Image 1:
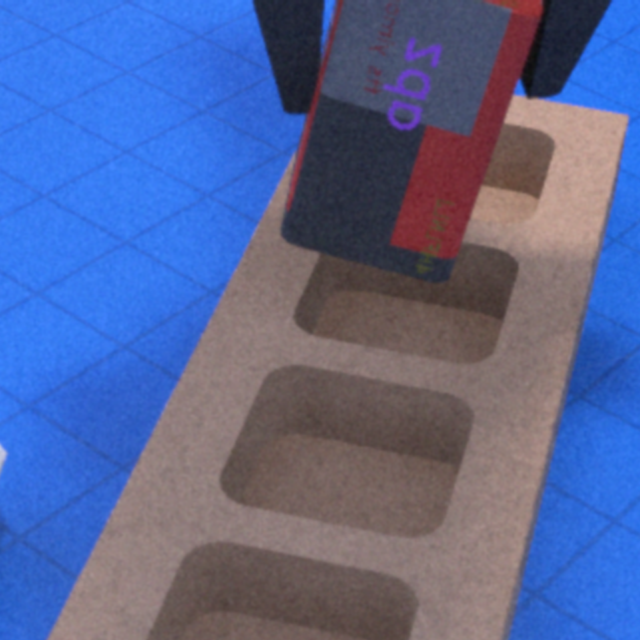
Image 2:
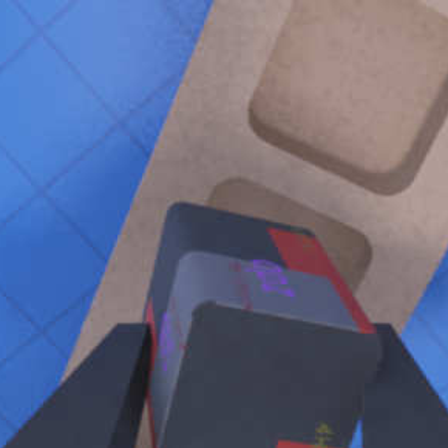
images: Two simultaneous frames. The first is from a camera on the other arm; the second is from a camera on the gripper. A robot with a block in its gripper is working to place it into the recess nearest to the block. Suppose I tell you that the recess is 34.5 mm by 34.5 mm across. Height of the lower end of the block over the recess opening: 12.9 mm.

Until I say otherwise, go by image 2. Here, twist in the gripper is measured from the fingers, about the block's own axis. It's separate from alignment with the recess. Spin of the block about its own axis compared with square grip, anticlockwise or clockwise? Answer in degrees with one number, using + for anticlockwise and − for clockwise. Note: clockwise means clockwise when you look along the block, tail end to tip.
-17
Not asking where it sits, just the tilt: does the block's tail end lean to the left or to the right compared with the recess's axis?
right
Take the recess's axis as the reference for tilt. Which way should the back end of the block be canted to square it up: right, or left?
It should be canted left.
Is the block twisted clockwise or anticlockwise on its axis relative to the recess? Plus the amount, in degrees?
9° anticlockwise
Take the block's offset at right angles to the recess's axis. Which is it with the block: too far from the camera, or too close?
Too close to the camera, 2.1 mm.
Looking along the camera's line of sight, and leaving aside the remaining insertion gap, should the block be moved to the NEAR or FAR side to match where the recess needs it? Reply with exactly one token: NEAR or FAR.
FAR
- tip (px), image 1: [370, 217]
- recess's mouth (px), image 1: [409, 290]
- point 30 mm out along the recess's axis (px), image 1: [421, 135]
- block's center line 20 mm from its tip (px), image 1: [401, 113]
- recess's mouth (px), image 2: [267, 280]
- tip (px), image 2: [227, 286]
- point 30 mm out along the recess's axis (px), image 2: [260, 338]
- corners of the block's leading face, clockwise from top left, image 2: [169, 197], [320, 231], [279, 366], [136, 341]
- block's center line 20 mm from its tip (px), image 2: [242, 329]
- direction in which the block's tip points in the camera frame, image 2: [-0.21, -0.44, 0.88]
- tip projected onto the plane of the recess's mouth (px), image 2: [232, 264]
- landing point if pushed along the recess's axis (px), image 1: [366, 281]
